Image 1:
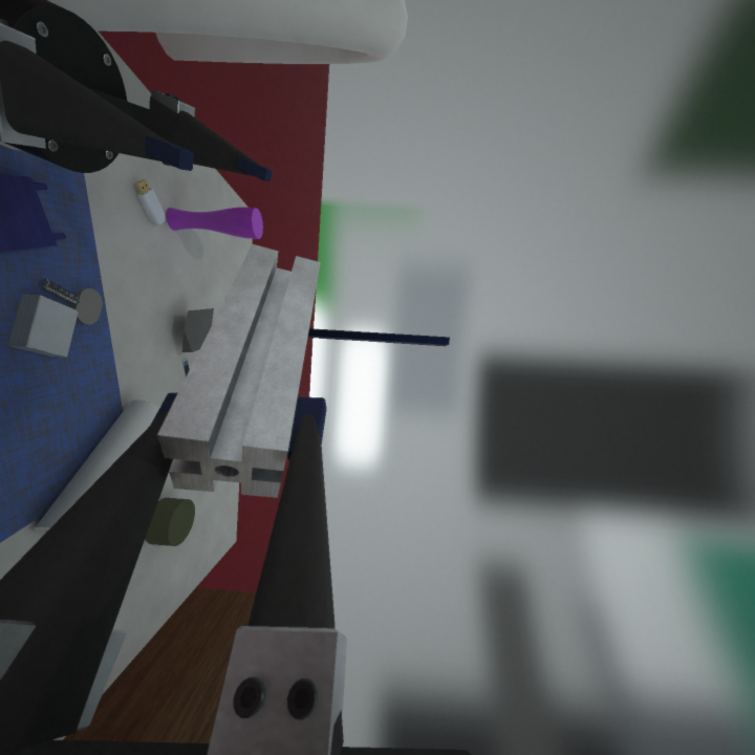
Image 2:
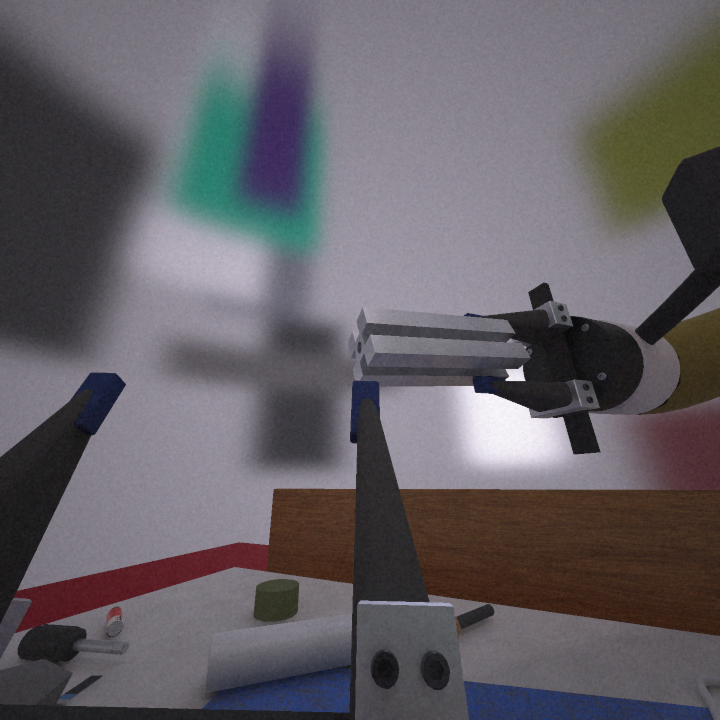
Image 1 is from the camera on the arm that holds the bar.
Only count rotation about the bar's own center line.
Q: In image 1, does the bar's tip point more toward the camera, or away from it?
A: away
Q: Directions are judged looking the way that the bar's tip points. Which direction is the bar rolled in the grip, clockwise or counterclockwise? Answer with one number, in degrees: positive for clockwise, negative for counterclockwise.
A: +16
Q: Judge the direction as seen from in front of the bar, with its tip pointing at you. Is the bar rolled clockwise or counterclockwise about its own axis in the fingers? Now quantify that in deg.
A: 16° counterclockwise
